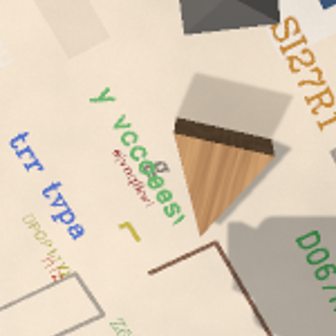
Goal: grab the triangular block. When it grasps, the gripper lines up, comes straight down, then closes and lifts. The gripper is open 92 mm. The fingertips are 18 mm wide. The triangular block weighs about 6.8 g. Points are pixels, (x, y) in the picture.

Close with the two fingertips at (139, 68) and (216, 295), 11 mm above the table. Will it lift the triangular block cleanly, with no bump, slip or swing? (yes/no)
yes
